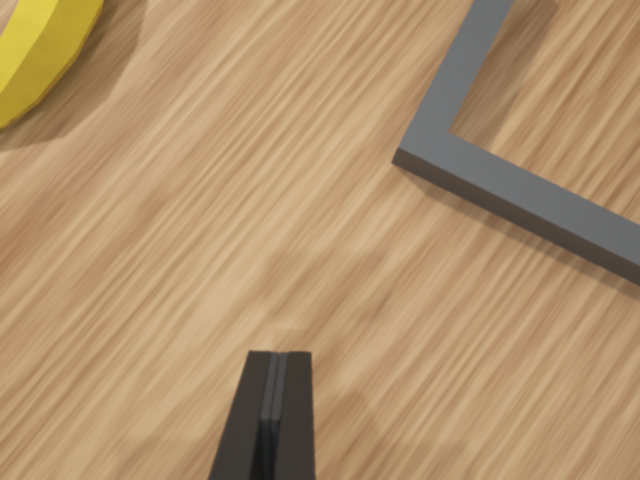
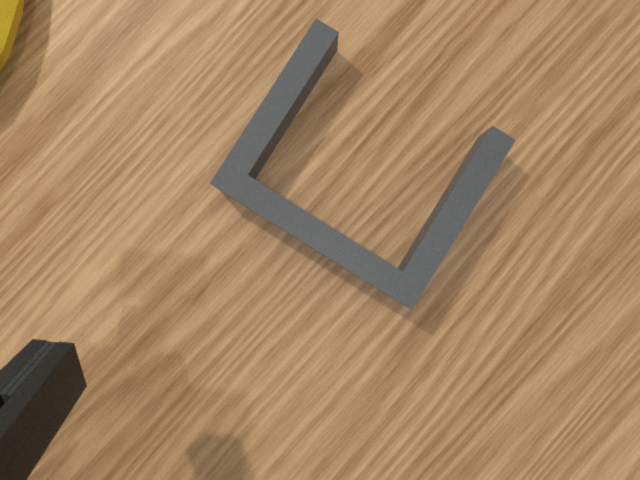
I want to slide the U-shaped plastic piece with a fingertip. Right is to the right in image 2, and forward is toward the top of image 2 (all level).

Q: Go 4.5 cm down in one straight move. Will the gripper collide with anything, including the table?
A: No
